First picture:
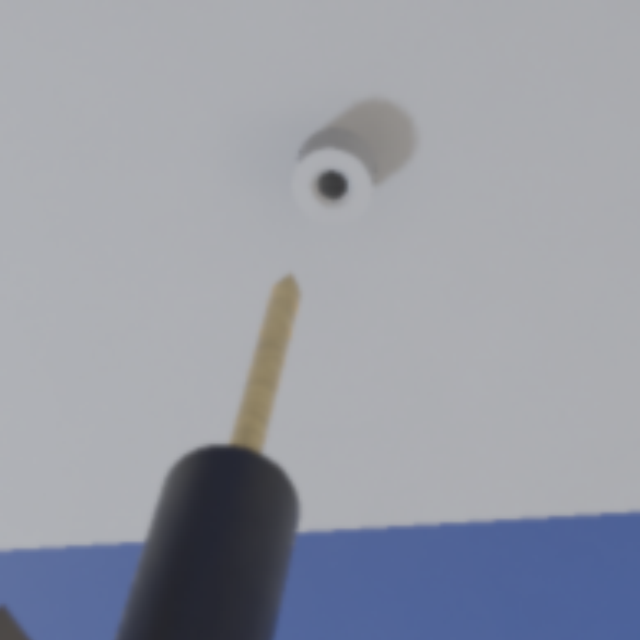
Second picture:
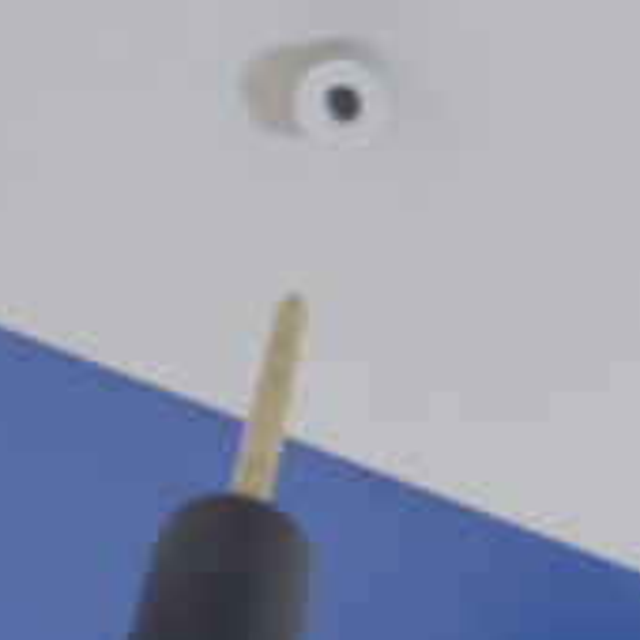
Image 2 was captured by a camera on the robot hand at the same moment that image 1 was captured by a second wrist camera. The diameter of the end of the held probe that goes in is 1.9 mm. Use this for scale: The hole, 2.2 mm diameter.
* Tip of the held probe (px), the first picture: (291, 275)
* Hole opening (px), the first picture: (332, 187)
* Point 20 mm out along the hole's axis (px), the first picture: (303, 310)
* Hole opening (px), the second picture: (341, 106)
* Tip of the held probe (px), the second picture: (296, 292)
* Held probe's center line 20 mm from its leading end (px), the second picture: (256, 466)
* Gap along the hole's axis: 20.7 mm
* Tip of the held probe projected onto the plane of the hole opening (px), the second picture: (330, 150)
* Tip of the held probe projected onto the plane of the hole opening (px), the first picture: (322, 150)

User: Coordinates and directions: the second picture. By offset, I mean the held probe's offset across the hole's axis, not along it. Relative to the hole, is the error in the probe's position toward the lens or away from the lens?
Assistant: Away from the lens

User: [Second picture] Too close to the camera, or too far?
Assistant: Too far.

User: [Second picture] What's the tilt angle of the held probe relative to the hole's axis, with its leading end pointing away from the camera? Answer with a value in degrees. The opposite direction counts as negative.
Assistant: 0

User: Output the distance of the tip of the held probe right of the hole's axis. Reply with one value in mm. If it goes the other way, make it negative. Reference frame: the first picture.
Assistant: -1.3
